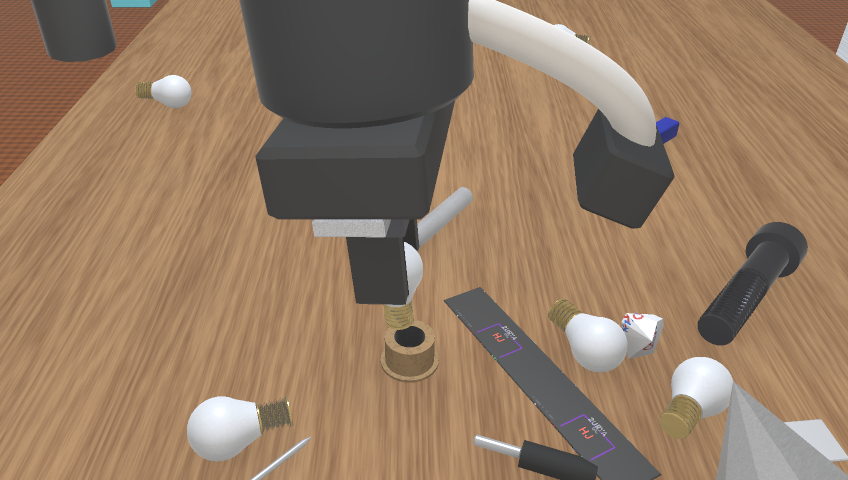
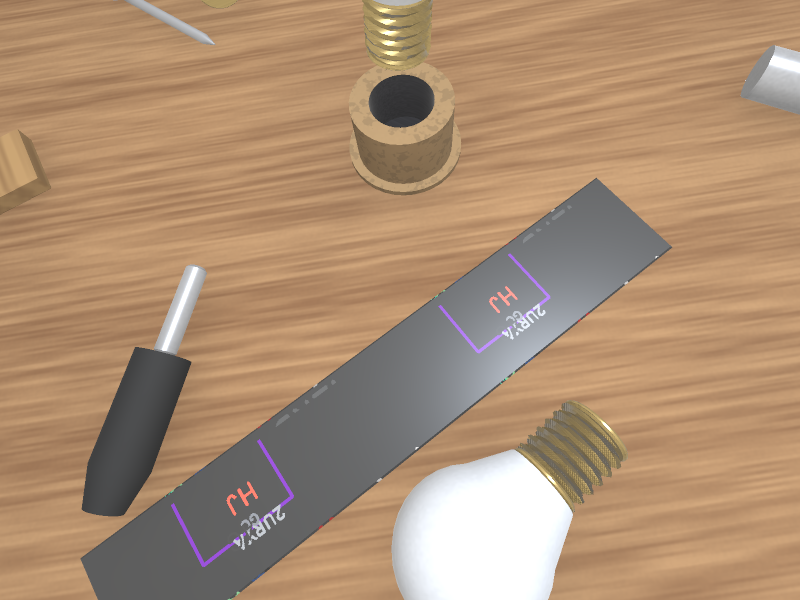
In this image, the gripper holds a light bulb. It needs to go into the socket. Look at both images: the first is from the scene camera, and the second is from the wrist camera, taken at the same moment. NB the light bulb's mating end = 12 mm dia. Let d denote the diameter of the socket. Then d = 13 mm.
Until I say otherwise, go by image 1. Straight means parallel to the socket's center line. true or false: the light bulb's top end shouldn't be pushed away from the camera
true

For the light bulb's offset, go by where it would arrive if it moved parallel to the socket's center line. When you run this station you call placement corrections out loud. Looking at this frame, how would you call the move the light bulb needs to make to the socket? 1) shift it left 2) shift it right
2

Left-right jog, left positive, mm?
-4.1 mm

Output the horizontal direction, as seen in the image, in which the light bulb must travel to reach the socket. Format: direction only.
right

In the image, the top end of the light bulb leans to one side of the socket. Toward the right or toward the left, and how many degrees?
Toward the left, 4.6°

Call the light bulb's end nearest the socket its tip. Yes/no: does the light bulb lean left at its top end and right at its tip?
yes
